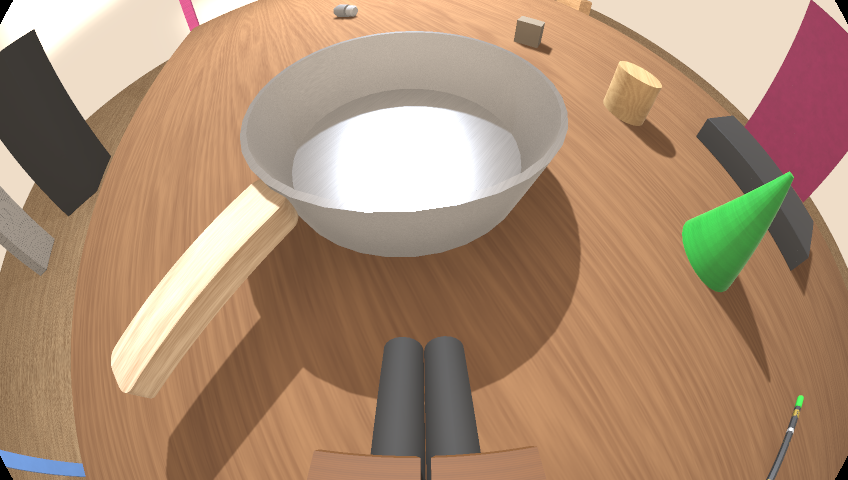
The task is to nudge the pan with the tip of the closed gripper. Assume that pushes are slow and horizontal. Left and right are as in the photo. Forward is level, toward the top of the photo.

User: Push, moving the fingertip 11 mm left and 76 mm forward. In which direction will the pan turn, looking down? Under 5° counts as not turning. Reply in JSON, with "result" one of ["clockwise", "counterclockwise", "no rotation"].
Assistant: {"result": "no rotation"}

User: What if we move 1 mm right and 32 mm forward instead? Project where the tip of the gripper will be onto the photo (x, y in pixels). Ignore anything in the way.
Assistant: [427, 272]
